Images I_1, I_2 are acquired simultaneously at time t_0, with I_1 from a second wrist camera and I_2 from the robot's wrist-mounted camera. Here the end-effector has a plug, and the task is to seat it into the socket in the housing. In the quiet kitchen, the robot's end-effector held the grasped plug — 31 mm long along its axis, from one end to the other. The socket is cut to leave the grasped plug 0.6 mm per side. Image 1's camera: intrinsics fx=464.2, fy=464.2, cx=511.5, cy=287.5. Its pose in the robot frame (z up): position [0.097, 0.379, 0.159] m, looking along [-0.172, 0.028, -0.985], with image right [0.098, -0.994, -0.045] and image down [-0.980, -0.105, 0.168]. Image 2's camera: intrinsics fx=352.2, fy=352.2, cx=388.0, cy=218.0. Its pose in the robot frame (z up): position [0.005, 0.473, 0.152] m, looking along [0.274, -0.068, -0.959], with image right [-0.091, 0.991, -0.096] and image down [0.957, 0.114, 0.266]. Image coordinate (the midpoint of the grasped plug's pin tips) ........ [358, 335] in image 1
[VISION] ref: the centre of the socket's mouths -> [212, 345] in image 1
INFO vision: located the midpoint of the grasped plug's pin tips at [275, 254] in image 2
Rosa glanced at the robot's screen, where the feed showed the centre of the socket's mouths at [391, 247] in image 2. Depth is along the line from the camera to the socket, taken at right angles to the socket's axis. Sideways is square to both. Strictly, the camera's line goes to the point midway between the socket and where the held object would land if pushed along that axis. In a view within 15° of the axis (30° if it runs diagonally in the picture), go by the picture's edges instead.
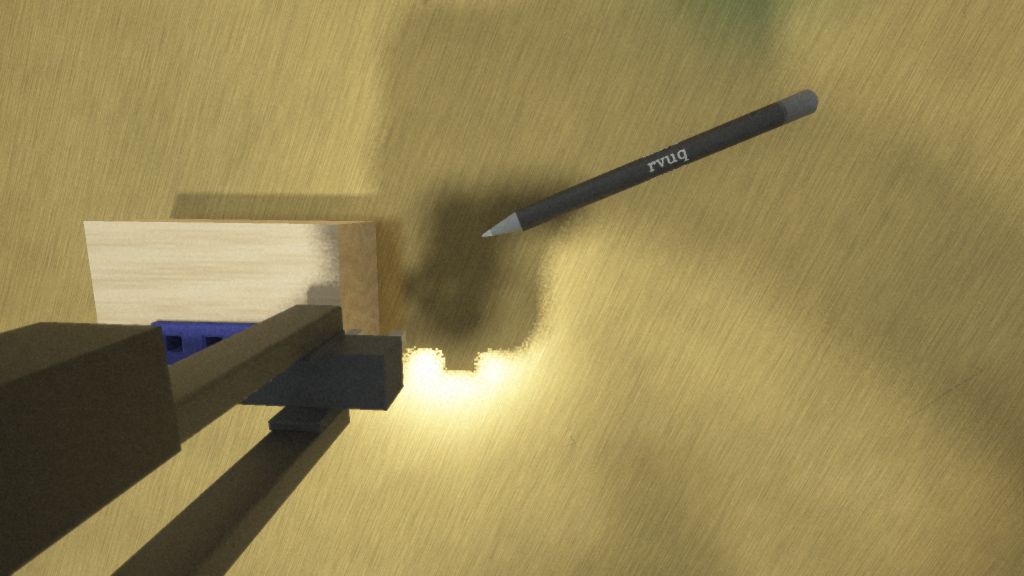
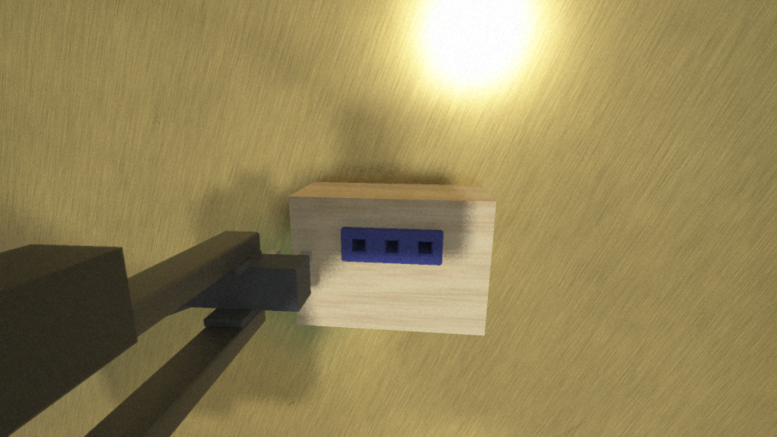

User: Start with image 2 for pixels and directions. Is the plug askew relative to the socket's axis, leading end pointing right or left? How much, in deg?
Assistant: 1° left
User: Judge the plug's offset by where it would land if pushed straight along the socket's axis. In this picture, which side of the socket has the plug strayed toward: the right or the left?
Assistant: It has strayed toward the left.
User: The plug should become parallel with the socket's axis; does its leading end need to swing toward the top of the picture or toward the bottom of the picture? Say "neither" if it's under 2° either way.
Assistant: up
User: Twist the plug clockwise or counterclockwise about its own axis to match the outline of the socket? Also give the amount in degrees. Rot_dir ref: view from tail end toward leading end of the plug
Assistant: 0°
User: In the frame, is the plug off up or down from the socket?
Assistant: down
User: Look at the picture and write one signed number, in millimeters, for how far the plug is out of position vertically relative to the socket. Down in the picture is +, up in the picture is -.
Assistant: +4.1 mm
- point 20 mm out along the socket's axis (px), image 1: [157, 369]
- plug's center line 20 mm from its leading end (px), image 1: [325, 361]
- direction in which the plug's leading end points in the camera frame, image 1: [0.07, -0.22, 0.97]
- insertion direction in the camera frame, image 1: [0.05, -0.17, 0.98]
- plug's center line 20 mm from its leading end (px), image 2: [251, 274]
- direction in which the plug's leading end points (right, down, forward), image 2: [0.07, -0.22, 0.97]
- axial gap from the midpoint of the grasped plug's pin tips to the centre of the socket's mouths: 0.6 mm
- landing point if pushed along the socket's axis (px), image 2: [276, 253]
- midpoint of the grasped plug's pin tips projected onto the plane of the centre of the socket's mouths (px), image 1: [358, 334]
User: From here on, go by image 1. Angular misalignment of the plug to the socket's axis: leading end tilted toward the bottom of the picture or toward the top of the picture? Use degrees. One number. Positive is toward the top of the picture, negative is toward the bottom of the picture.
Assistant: 2
